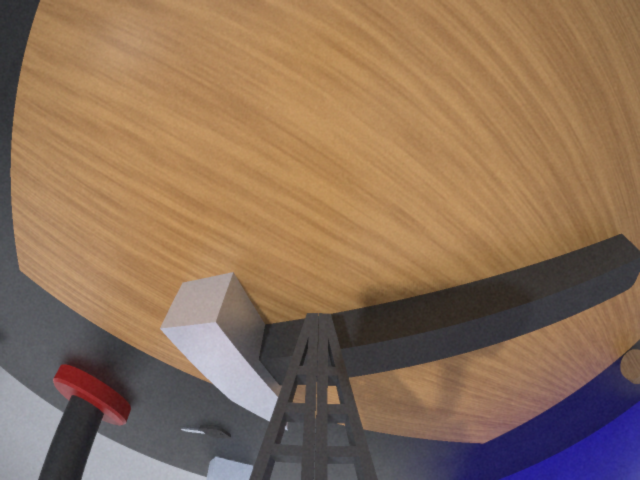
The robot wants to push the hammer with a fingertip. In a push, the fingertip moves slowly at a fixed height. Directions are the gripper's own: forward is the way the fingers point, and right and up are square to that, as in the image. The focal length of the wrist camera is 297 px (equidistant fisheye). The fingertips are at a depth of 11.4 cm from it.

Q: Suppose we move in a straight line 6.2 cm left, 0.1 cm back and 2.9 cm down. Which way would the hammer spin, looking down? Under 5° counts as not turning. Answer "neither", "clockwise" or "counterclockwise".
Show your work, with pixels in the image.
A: The push goes from (318, 317) to (190, 346).
In the image, it goes mostly left.
The center of mass is at (267, 357).
The push's line passes above the center of mass.
Pushing left, above the center of mass, turns it counterclockwise.
Answer: counterclockwise

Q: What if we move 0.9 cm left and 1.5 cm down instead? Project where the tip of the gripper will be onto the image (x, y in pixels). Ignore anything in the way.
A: (297, 338)
